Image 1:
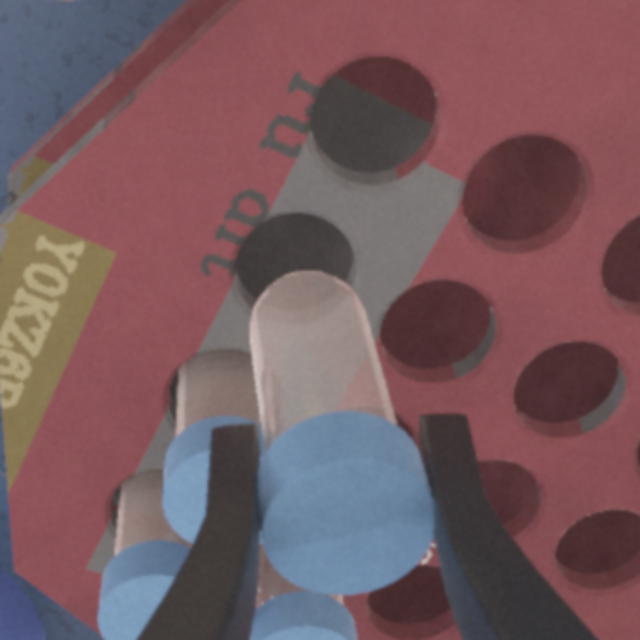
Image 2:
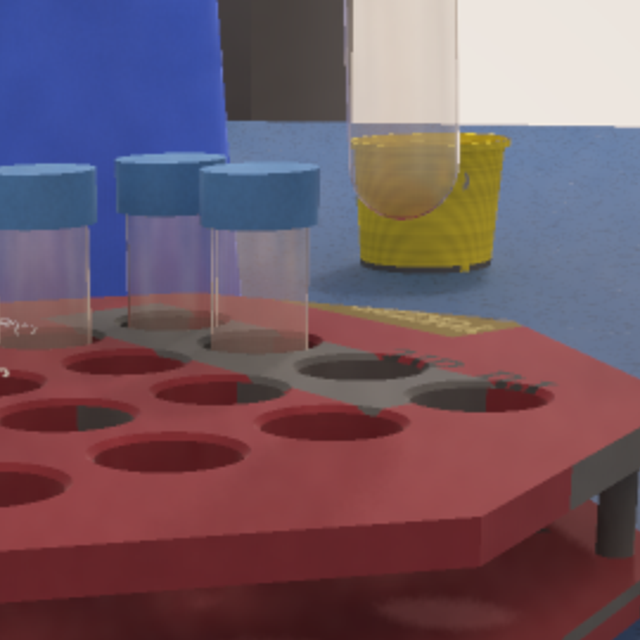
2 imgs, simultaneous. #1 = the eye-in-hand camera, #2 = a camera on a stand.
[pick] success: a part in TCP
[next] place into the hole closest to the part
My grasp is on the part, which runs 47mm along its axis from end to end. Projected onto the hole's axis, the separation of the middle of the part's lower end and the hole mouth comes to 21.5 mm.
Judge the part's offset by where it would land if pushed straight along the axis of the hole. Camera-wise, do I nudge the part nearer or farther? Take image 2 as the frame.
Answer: farther
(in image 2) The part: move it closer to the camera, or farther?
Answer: Farther
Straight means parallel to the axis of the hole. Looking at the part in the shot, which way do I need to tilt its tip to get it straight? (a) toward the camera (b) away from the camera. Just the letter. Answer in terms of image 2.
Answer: a
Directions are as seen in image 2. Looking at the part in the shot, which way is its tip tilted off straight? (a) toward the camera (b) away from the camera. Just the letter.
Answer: b
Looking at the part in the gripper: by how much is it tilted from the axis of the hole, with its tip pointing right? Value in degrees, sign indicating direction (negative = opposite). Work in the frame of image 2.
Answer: 3
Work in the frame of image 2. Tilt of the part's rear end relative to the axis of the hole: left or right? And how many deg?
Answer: Left, 3 degrees
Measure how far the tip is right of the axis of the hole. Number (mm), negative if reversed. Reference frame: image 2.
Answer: 5.8
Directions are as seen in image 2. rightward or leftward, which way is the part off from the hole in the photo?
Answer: rightward
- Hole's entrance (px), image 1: (295, 273)
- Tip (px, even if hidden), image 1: (303, 302)
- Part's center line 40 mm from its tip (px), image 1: (340, 485)
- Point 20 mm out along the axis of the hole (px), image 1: (303, 339)
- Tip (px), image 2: (404, 218)
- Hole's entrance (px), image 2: (360, 366)
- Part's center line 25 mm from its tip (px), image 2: (401, 31)
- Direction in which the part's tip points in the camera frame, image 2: [0.08, 0.94, 0.33]
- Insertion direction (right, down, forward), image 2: [0.03, 0.95, 0.31]
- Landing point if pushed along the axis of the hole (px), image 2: (401, 369)
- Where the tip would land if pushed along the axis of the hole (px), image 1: (294, 233)
